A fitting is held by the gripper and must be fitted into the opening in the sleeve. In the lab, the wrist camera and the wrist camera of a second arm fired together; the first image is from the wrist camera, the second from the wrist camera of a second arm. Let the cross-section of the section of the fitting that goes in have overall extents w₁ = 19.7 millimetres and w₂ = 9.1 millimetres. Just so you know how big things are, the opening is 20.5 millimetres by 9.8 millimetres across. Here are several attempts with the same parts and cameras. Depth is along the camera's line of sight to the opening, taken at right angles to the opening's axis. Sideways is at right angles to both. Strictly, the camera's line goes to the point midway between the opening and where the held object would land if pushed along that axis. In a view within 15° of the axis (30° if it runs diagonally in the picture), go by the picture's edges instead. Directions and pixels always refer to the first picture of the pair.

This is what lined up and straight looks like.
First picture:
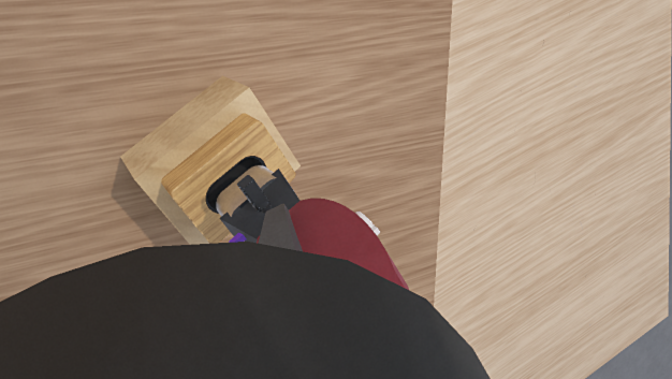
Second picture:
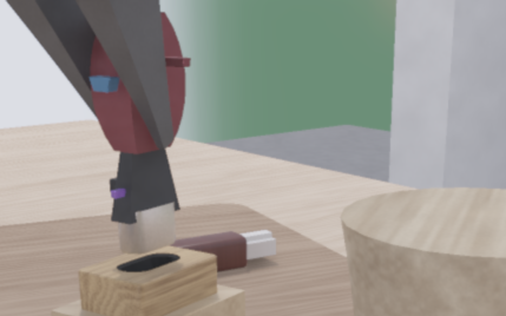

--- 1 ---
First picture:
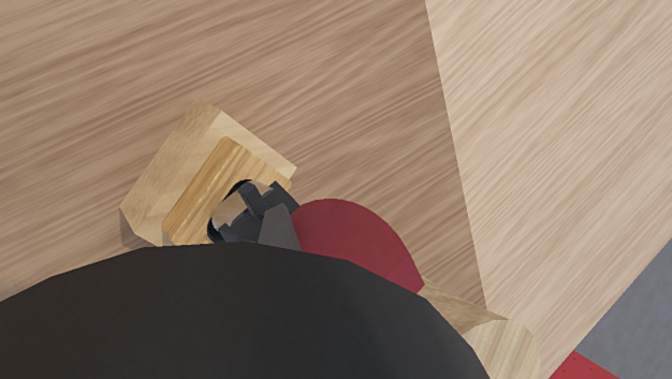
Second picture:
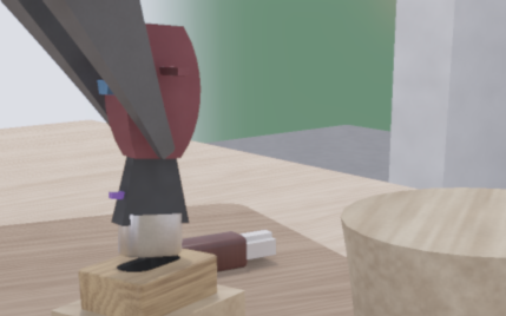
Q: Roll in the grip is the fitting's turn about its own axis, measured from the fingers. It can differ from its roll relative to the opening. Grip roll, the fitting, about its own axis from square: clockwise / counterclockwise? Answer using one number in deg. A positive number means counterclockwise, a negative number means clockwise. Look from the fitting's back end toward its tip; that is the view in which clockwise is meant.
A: -5
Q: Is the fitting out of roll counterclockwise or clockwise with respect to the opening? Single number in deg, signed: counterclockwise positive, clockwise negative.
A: -22

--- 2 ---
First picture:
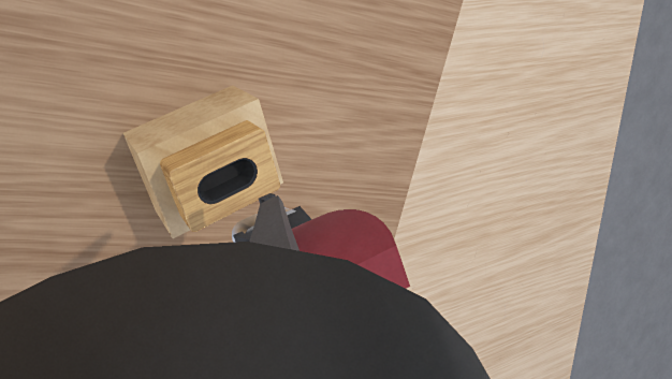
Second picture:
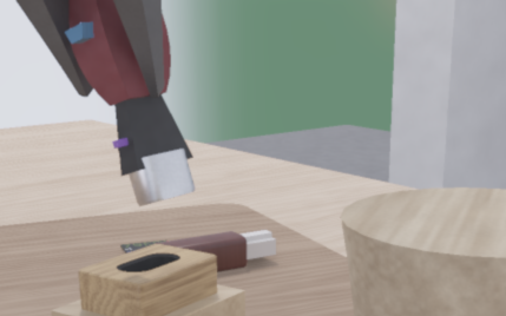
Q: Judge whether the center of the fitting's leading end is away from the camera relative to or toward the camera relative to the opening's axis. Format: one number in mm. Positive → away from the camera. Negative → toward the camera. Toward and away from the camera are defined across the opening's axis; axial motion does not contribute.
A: 7.6
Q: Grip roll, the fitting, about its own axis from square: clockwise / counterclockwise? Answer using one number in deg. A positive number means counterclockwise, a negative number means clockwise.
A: -20
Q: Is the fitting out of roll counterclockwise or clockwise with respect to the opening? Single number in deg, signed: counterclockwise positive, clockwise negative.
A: -4

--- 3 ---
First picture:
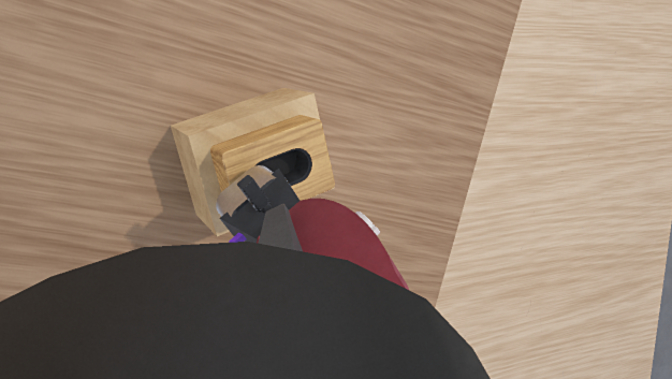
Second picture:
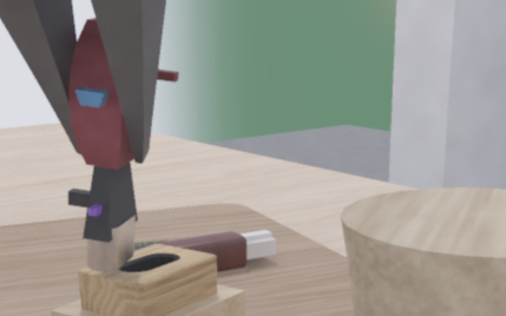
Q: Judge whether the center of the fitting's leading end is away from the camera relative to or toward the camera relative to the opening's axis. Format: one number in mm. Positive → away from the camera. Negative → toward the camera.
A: -10.3
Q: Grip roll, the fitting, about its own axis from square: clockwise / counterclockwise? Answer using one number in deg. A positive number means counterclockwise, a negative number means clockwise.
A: 0
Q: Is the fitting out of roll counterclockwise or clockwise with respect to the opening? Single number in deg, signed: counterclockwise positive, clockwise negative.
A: 21

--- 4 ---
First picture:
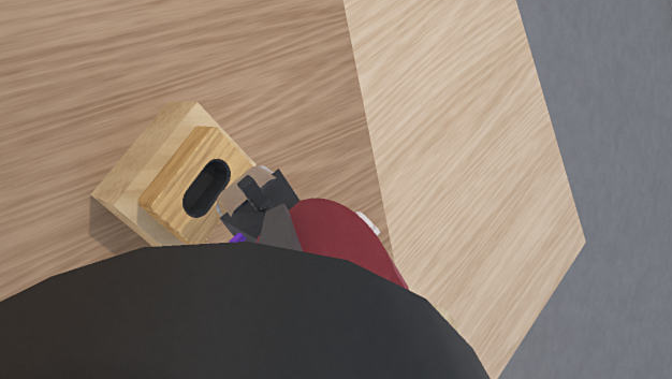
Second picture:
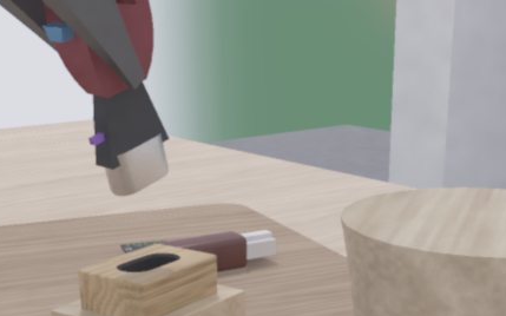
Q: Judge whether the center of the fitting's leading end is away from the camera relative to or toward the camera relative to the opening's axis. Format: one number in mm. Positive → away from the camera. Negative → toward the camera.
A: -1.8
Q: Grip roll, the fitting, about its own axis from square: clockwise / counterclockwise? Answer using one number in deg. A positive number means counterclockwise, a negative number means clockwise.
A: 0
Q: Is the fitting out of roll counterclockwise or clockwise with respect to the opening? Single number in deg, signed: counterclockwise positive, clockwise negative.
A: -7

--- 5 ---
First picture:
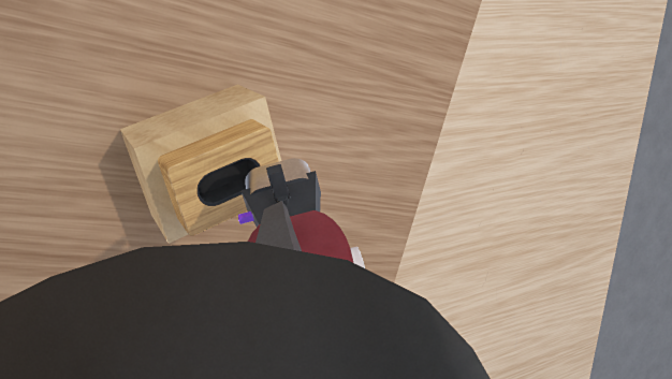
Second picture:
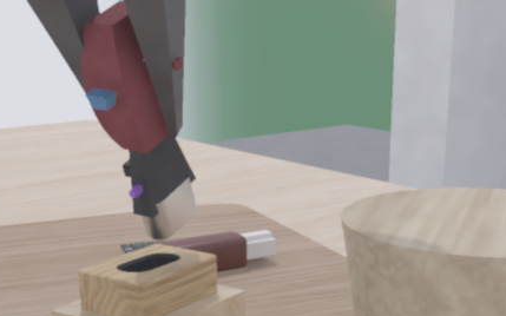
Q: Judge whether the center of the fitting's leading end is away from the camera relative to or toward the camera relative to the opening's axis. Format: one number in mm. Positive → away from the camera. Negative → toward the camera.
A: 5.7
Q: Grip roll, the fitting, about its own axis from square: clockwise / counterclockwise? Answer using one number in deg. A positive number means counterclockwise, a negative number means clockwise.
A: -16
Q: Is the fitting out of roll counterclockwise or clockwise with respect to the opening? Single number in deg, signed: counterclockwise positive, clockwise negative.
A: 2
